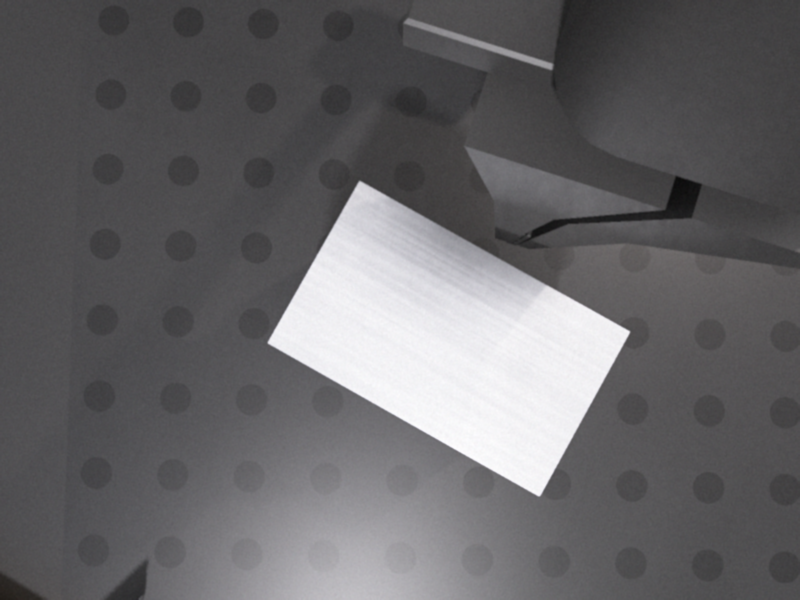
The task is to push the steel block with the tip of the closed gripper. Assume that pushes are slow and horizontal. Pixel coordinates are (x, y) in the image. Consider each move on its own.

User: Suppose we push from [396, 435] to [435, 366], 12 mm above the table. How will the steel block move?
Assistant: It slides, and turns counterclockwise by about 10° (seen from above).

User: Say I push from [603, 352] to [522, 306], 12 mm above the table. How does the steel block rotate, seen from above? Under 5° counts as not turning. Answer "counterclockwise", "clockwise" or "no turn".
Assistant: counterclockwise

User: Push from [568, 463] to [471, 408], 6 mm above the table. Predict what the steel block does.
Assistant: It slides, and turns clockwise by about 15° (seen from above).

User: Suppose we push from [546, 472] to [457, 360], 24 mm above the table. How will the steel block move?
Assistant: It slides along with almost no turn.
